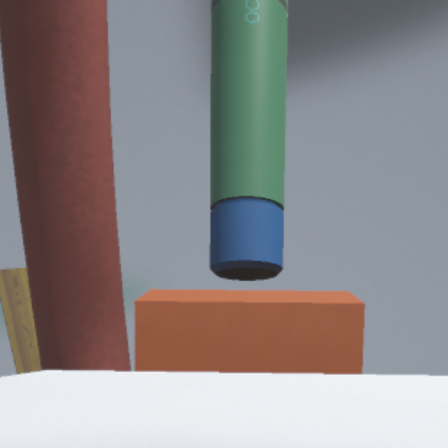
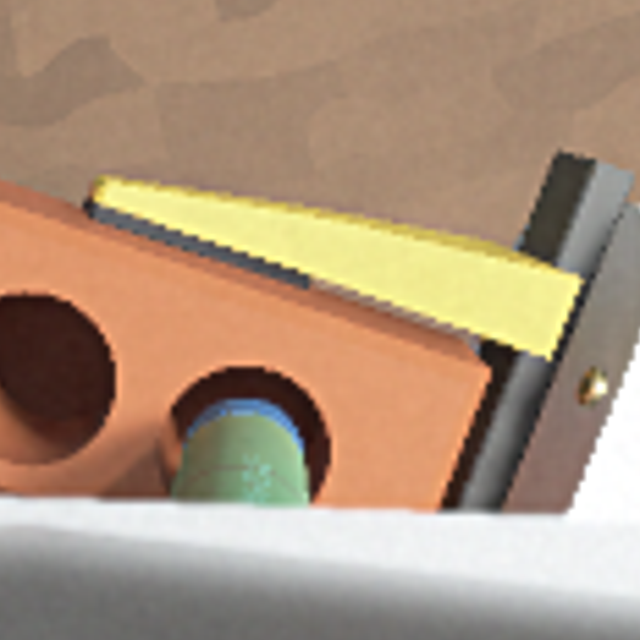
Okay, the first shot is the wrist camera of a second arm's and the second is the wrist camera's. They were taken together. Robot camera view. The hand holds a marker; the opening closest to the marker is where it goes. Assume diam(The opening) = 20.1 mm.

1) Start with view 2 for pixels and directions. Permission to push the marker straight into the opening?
Yes. It's lined up and straight, so guide it straight in.
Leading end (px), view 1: [246, 274]
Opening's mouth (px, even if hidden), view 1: [243, 311]
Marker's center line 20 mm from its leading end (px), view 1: [247, 162]
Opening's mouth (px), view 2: [243, 452]
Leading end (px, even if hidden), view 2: [242, 457]
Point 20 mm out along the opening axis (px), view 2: [242, 483]
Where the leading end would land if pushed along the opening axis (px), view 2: [242, 447]
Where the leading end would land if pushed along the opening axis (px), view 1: [245, 311]
